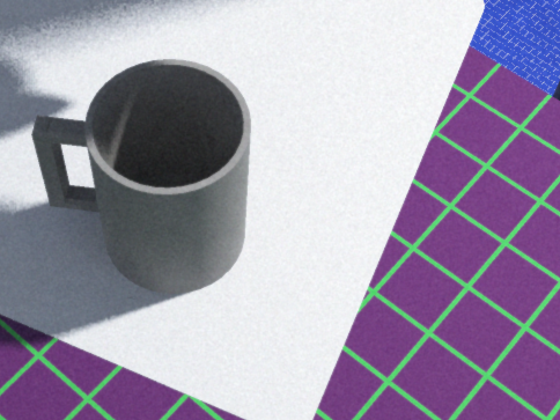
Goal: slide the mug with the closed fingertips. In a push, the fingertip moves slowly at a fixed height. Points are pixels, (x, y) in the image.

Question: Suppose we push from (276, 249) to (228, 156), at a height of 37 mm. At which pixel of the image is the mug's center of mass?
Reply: (160, 187)

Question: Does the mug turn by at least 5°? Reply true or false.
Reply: true
